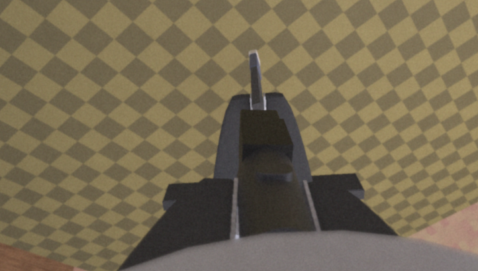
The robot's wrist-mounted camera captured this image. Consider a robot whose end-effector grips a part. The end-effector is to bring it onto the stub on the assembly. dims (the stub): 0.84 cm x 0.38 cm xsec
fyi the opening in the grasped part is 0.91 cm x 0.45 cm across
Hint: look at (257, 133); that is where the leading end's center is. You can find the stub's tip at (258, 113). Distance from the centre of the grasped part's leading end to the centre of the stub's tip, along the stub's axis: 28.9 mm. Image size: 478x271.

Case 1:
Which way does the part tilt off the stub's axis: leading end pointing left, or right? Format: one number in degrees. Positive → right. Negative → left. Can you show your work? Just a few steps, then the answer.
Leading end at (257, 133)
30 mm back along its center line: (266, 180)
If it were straight, that would be at (260, 181)
The difference has a component of 5.9 px right
At about 3.91 px/mm, that's 5.9 / 3.91 = 1.5 mm
Its tail end leans asin(1.5 / 30) = 3° that way, so its leading end points left
So: -3
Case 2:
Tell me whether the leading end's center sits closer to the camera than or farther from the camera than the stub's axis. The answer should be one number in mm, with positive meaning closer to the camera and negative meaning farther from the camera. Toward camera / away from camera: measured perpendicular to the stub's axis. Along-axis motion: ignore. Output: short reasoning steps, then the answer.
Leading end at (257, 133), stub at (258, 113)
Gap along the axis ≈ 28.9 mm
Pushed straight on, it lands at (255, 103)
Its miss has a component of 9.3 px closer to the camera
Scale that way ≈ 2.29 px/mm
Offset = 9.3 / 2.29 = 4.1 mm
So: 4.1
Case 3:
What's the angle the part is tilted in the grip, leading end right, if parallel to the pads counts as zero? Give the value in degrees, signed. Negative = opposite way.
-3
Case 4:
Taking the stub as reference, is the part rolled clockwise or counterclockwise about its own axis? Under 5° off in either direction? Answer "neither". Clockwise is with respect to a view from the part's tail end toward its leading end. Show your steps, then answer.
Across its leading end, its midline runs from (239, 132) to (275, 133)
Matched to the stub, that would run from (239, 138) to (275, 128)
So it's rolled about 19° clockwise
So: clockwise
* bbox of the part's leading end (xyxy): [238, 109, 277, 156]
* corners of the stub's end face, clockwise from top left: (251, 104), (260, 102), (265, 120), (256, 123)
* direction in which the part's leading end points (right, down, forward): [-0.06, -0.37, 0.93]
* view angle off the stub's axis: 21°
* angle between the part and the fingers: 3°
